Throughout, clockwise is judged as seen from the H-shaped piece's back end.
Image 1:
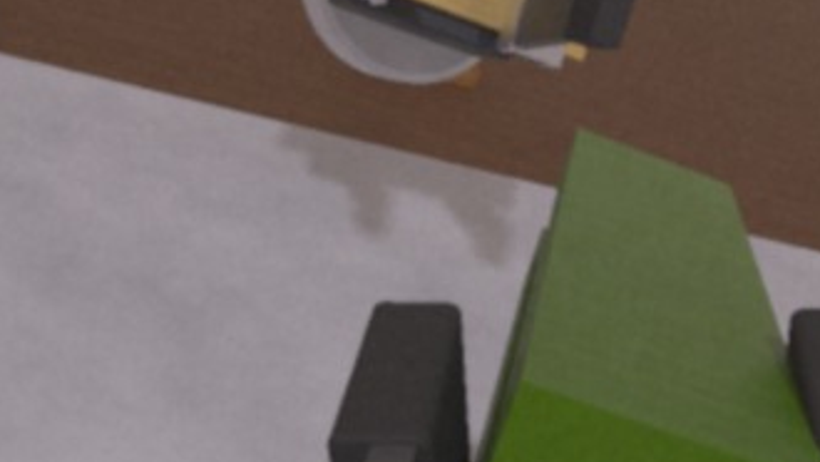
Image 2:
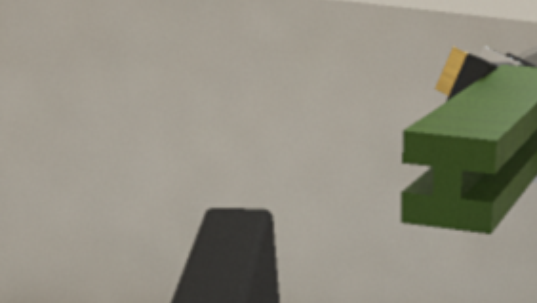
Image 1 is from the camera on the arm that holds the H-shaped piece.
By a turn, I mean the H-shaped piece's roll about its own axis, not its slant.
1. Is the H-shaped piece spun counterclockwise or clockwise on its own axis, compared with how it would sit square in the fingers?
Clockwise
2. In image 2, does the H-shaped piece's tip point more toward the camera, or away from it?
Toward
